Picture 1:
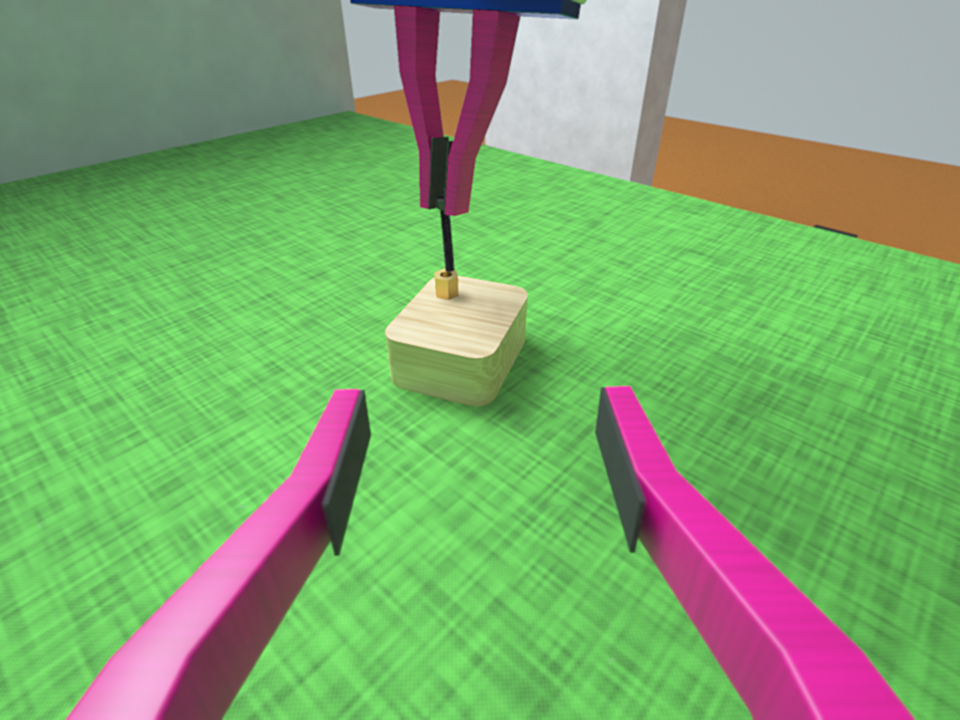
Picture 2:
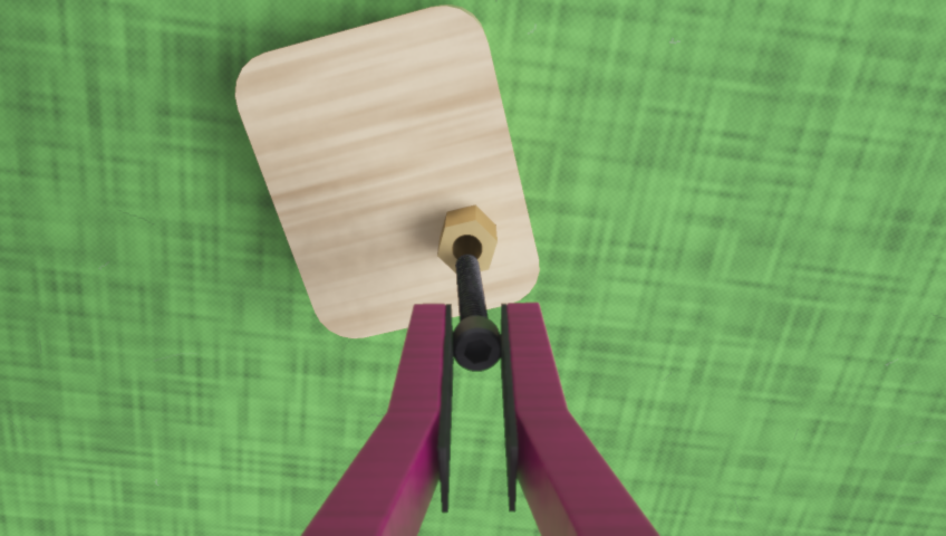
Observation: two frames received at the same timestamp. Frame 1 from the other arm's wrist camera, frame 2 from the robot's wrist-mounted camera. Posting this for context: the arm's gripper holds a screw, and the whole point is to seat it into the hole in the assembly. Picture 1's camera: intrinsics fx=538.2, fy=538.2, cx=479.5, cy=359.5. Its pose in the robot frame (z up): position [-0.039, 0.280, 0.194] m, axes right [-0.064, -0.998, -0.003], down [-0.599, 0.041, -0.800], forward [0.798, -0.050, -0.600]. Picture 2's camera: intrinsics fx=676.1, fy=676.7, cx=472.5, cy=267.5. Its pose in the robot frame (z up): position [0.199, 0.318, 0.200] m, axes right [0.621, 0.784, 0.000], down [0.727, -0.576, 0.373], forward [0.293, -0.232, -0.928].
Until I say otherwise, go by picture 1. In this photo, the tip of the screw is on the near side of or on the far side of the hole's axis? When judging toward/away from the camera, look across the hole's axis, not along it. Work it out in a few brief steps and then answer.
Picture 1: tip at [450, 270], hole at [446, 274]
Picture 2: tip at [467, 265], hole at [467, 248]
Let g be the gap along the axis, d the offset away from picture 1's camera, and s the offset to the right in picture 1
s ≈ 2.4 mm
In picture 1 it looks 2.4 mm out along the axis: 0.88 g + 0.47 d = 2.4
In picture 2 it looks 0.1 mm across the axis (right is positive): 0.64 d - 0.77 s = 0.1
Solving: g = 1.1 mm, d = 3.0 mm
So: far side
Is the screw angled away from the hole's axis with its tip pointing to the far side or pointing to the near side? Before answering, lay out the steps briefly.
Tip at [450, 270]
30 mm back along its center line: [445, 220]
If it were straight, that would be at [448, 221]
The difference has a component of 0.7 px to the far side
At about 0.71 px/mm, that's 0.7 / 0.71 = 1.0 mm
Its back end leans asin(1.0 / 30) = 2° that way, so its tip points to the near side
So: near side
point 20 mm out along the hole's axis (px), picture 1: [444, 242]
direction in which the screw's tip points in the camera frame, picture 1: [0.05, 0.82, 0.58]
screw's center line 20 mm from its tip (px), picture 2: [471, 299]
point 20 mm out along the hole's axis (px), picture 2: [466, 281]
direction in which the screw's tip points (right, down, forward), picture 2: [-0.05, -0.37, 0.93]
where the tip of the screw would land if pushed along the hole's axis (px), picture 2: [467, 263]
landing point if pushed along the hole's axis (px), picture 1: [450, 271]
